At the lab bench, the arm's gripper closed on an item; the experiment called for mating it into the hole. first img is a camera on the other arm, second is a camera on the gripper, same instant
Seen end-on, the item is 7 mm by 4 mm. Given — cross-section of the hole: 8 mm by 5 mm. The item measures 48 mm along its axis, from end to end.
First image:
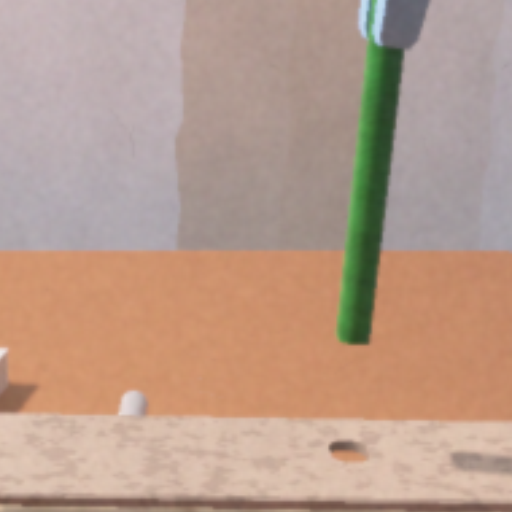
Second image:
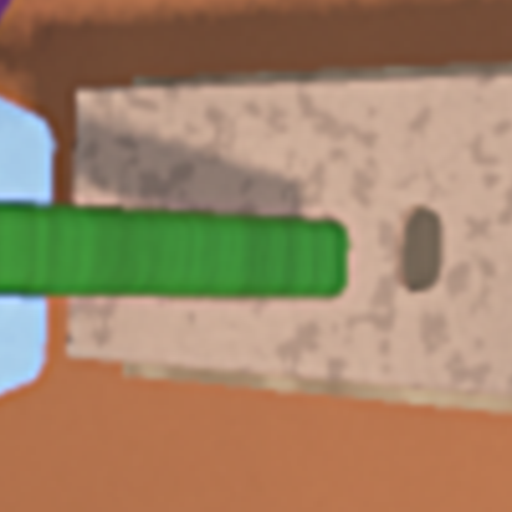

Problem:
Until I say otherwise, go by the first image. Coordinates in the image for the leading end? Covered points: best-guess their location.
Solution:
(352, 337)
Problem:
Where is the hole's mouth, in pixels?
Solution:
(349, 451)
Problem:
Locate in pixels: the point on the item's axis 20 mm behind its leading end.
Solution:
(370, 180)
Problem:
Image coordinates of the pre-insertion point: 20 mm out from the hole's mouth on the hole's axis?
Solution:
(358, 301)
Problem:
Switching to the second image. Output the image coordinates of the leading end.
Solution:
(329, 258)
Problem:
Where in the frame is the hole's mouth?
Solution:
(418, 248)
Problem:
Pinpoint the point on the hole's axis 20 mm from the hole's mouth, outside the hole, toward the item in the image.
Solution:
(292, 242)
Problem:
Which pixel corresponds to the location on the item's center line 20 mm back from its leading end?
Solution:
(177, 253)
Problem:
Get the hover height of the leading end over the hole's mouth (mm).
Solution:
14.9
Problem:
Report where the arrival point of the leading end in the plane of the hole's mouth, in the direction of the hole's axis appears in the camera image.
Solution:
(420, 262)
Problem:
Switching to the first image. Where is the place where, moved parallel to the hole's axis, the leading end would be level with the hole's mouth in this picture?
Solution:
(345, 447)
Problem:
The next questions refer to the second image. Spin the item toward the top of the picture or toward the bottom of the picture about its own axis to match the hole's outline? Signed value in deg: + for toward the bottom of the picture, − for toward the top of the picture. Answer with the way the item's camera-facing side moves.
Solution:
0
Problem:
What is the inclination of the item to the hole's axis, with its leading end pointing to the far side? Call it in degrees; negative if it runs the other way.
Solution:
-3
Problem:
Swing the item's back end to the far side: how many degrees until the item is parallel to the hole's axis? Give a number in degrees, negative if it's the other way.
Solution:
-3
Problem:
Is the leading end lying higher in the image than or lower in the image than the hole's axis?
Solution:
Lower
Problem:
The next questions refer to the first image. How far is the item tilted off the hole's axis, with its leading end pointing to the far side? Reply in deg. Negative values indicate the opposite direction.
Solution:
-1
